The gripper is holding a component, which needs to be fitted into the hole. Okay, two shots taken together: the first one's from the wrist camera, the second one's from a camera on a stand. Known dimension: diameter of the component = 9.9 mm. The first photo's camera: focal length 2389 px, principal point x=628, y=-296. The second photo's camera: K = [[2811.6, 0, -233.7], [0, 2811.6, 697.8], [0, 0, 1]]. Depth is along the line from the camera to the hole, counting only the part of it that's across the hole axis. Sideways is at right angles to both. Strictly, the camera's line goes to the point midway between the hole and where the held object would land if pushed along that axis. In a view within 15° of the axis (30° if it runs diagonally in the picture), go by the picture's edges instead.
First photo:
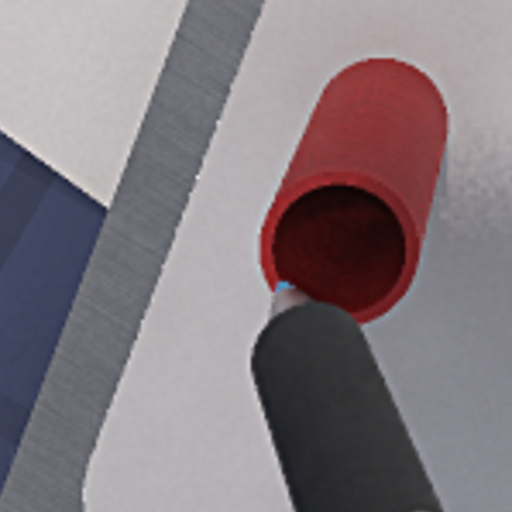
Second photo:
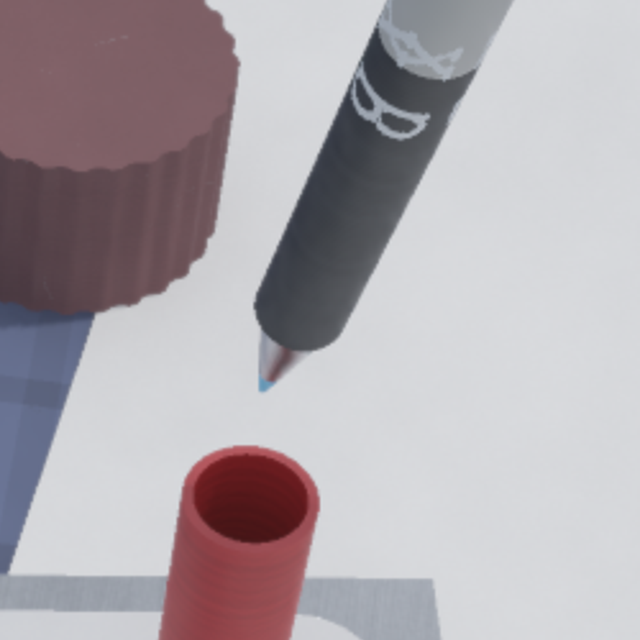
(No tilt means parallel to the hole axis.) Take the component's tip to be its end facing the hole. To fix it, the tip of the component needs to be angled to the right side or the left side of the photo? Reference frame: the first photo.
It needs to be angled to the right side.
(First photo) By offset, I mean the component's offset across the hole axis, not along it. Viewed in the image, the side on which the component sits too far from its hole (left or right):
Left
